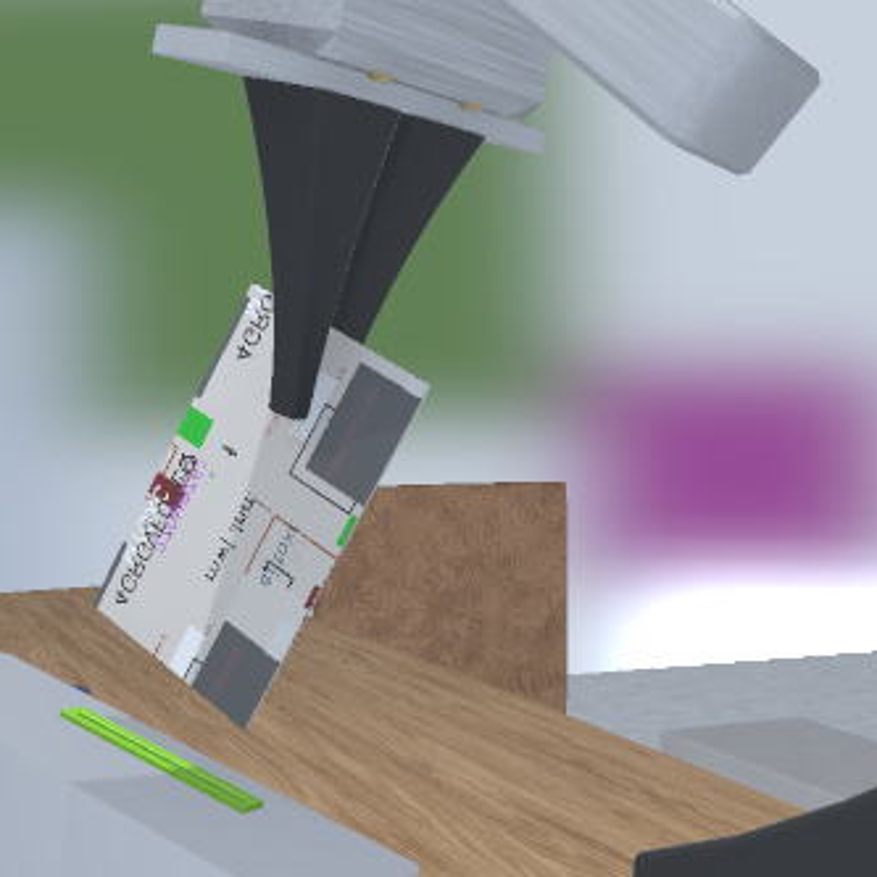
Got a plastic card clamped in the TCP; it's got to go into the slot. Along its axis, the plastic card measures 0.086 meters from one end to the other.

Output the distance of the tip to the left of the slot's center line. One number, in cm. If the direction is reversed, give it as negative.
+0.15
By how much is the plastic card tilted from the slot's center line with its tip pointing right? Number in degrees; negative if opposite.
-16
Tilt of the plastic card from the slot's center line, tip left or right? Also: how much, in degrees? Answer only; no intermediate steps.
16° left
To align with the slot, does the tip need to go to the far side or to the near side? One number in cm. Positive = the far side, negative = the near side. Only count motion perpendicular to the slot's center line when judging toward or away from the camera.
-0.11
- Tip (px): (165, 665)
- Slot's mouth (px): (157, 754)
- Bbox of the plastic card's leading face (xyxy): [96, 608, 241, 727]
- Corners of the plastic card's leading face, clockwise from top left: (96, 608), (98, 608), (241, 727), (239, 727)
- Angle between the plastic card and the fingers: 15°
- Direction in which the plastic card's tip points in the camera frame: [-0.45, 0.83, 0.32]
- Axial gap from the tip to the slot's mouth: 2.18 cm
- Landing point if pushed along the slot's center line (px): (151, 751)
